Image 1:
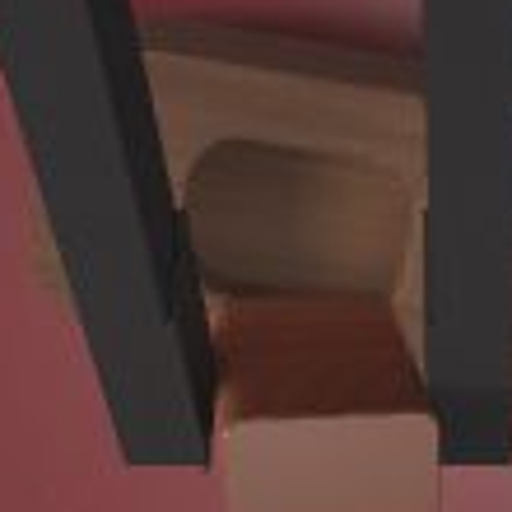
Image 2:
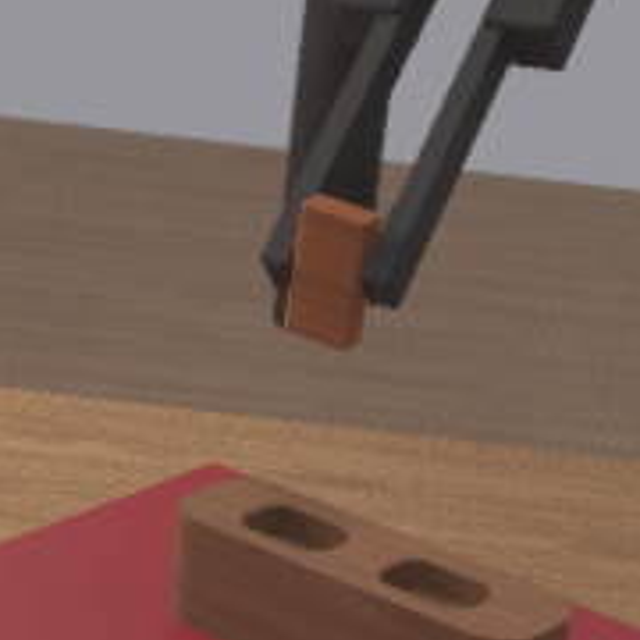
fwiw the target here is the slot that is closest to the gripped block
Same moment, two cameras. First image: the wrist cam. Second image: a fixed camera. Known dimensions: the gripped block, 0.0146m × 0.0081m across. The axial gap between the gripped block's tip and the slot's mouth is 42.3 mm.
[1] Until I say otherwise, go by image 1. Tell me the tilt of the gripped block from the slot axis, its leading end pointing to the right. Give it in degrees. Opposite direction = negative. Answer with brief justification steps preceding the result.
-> Leading end at [303, 343]
20 mm back along its center line: [324, 433]
If it were straight, that would be at [300, 424]
The difference has a component of 24.4 px to the right
At about 14.2 px/mm, that's 24.4 / 14.2 = 1.7 mm
Its rear end leans asin(1.7 / 20) = 5° that way, so its leading end points to the left
=> -5
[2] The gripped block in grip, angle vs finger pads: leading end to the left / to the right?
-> Left
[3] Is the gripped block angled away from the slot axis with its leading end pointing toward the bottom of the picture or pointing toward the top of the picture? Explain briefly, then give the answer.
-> Leading end at [303, 343]
20 mm back along its center line: [324, 433]
If it were straight, that would be at [300, 424]
The difference has a component of 10.0 px toward the bottom of the picture
At about 13.42 px/mm, that's 10.0 / 13.42 = 0.7 mm
Its rear end leans asin(0.7 / 20) = 2° that way, so its leading end points toward the top of the picture
=> Up
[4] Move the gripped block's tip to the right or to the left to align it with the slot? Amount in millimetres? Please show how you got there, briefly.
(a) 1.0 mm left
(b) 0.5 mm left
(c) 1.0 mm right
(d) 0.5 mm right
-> Leading end at [303, 343], slot at [300, 231]
Gap along the axis ≈ 42.3 mm
Pushed straight in, it lands at [309, 222]
Its miss has a component of 9.7 px to the right
Scale that way ≈ 10.01 px/mm
Offset = 9.7 / 10.01 = 1.0 mm
=> a
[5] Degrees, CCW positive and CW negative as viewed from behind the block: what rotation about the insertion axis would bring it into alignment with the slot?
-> -10°
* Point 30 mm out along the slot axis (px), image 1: [294, 312]
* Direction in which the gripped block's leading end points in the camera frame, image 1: [-0.15, -0.42, 0.90]
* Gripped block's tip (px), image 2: [321, 335]
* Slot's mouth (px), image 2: [297, 526]
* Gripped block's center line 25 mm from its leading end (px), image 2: [340, 218]
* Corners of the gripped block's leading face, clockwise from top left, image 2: [280, 330], [299, 319], [362, 341], [344, 352]
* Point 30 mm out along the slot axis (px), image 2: [310, 393]
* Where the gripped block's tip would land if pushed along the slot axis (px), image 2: [303, 526]
